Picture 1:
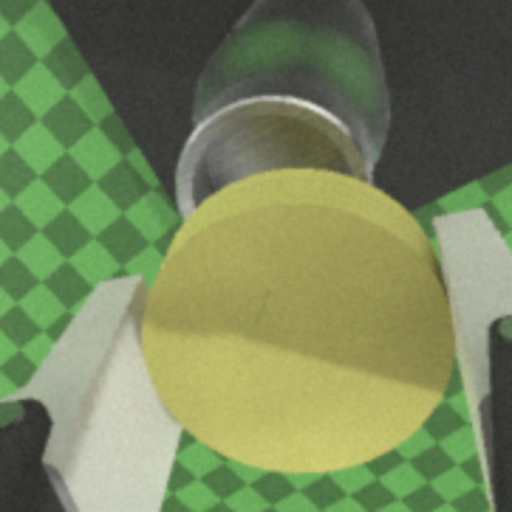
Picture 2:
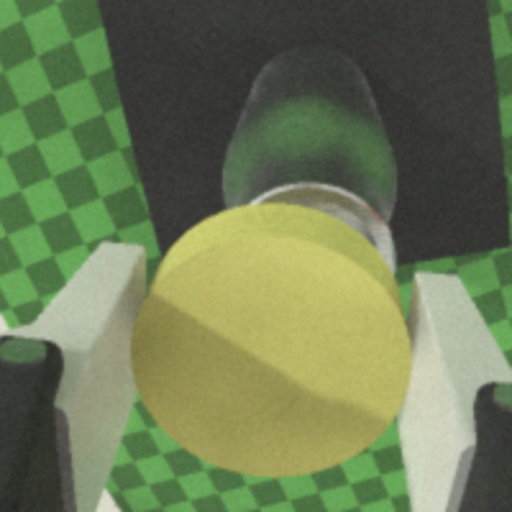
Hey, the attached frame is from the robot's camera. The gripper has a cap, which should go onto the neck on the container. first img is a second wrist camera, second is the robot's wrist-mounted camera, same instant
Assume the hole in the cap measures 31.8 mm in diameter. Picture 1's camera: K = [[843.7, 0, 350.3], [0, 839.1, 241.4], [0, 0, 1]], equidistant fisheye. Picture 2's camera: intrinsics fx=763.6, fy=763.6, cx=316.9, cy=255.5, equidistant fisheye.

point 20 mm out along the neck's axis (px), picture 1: (260, 244)
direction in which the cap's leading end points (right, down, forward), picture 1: [-0.01, -0.40, 0.92]
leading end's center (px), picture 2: (274, 323)
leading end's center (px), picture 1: (301, 302)
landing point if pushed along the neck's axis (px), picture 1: (310, 214)
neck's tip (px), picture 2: (308, 267)
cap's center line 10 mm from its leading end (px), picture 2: (270, 361)
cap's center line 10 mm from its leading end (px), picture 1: (298, 343)
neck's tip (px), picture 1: (272, 193)
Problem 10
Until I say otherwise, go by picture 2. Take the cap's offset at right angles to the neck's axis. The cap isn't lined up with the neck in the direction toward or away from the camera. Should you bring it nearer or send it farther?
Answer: Farther
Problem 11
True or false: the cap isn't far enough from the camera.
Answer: True
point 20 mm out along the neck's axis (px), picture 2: (307, 321)
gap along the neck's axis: 30.0 mm
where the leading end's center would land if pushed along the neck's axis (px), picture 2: (282, 240)
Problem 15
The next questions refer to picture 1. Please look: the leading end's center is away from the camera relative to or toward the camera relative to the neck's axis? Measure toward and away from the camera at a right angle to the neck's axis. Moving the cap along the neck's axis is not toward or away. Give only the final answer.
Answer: away
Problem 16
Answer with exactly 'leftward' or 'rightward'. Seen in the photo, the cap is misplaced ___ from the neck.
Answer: rightward
